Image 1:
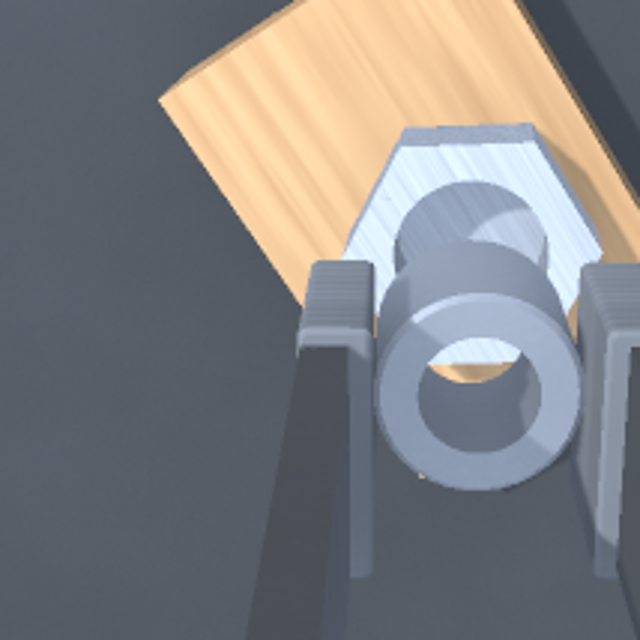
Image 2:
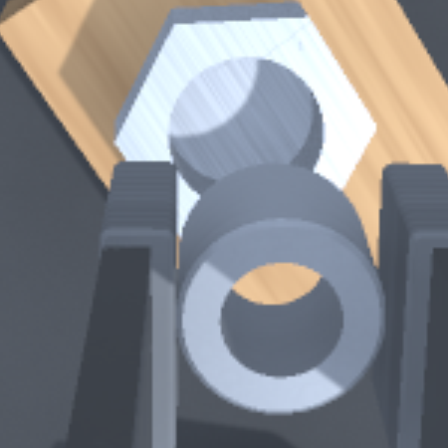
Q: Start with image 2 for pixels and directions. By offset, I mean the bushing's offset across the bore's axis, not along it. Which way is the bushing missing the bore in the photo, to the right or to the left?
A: It's missing it to the left.
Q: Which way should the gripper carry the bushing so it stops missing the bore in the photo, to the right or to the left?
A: It should carry it to the right.
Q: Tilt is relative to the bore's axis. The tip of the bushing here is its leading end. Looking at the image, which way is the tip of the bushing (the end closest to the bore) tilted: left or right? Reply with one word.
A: right
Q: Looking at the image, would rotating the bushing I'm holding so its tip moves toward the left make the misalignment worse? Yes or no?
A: No
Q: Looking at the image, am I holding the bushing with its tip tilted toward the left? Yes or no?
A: No
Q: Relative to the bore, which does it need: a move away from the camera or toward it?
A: toward
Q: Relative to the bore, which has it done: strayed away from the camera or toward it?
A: away
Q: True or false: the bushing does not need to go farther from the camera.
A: True
